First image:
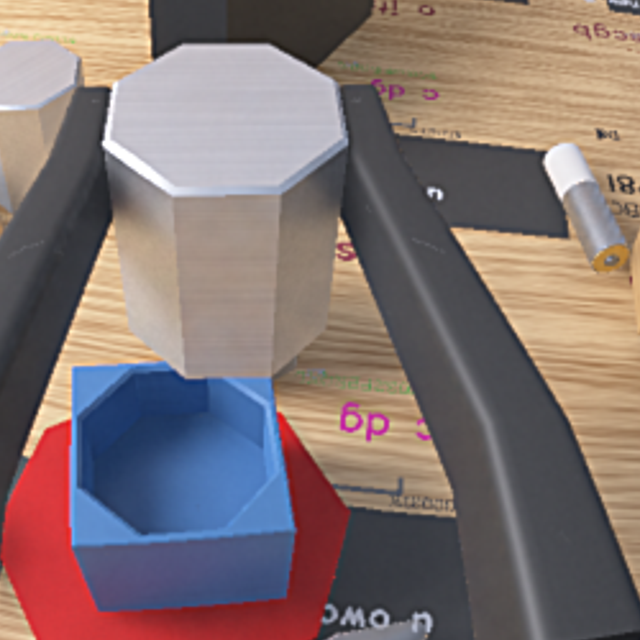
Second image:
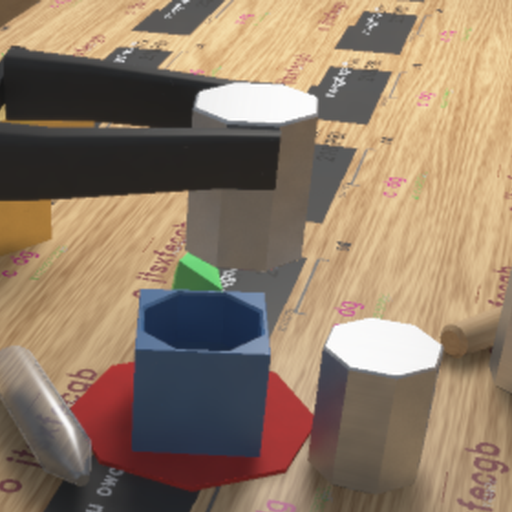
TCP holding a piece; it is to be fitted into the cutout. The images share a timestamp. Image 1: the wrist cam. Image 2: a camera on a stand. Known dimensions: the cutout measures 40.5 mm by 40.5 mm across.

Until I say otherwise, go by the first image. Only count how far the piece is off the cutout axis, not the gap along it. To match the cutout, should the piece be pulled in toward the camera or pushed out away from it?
Pulled in
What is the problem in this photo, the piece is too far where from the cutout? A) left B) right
B
